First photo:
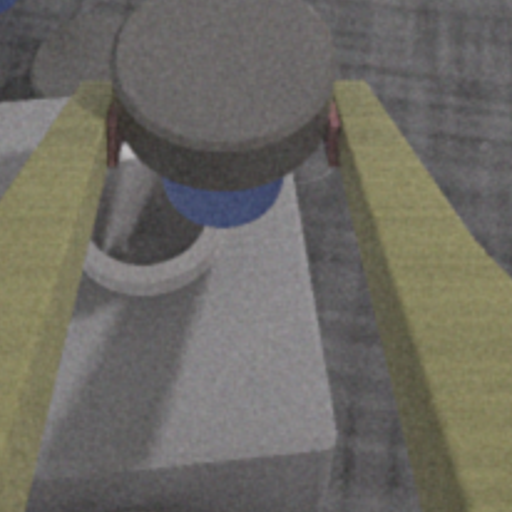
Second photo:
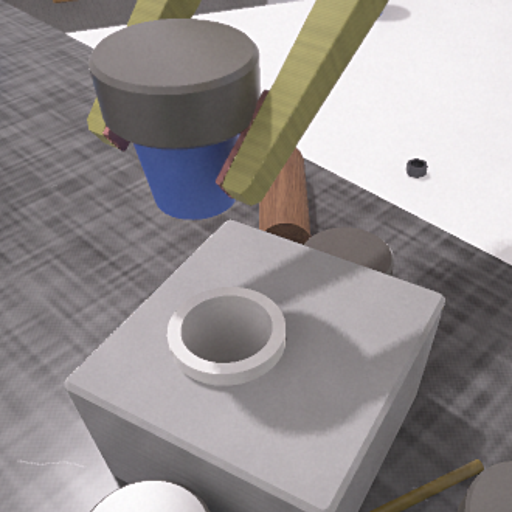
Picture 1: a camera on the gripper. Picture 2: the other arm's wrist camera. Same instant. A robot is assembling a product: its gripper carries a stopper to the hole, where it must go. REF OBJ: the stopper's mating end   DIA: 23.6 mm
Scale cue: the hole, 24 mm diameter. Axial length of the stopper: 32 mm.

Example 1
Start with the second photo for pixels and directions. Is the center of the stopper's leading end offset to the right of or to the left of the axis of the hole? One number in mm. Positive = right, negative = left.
-2.8
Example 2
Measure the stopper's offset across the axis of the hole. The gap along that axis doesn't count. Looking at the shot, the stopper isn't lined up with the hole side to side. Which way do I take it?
Right
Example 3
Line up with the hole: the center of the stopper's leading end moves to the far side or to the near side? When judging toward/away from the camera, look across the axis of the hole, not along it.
Near side
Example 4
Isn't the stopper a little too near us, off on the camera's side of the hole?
No
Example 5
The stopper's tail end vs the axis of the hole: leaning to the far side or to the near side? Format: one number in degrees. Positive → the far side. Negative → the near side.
0
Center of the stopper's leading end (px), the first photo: (223, 175)
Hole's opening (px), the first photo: (145, 208)
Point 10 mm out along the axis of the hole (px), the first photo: (143, 180)
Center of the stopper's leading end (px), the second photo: (196, 194)
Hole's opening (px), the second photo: (226, 327)
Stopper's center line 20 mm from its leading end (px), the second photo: (183, 112)
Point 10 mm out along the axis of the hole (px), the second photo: (223, 300)
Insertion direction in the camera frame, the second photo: [-0.01, 0.62, 0.79]
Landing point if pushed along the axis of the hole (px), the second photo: (209, 282)
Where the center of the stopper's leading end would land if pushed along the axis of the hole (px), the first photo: (223, 260)
